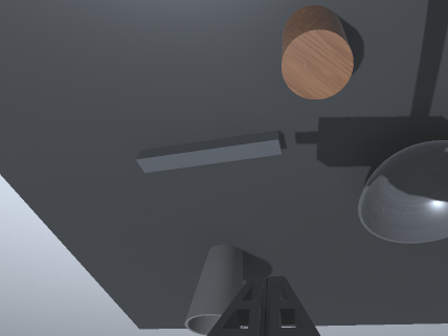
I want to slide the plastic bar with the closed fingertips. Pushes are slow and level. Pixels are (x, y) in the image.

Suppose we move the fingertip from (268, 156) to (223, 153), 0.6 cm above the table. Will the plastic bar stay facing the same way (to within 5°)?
No.
